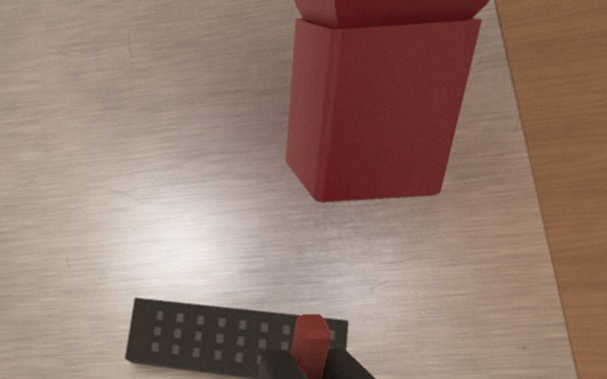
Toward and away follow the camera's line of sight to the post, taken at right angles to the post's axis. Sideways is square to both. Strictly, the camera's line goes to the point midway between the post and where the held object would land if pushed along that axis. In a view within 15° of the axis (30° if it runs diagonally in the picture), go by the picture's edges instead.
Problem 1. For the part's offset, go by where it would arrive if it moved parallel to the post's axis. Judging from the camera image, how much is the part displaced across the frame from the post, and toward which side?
1.3 mm toward the right

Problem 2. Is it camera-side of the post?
Yes.

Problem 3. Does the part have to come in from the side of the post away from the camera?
No

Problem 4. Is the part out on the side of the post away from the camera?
No

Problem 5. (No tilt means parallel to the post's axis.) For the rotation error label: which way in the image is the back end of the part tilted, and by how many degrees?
Left, 4°

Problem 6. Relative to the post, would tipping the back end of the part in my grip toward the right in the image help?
Yes
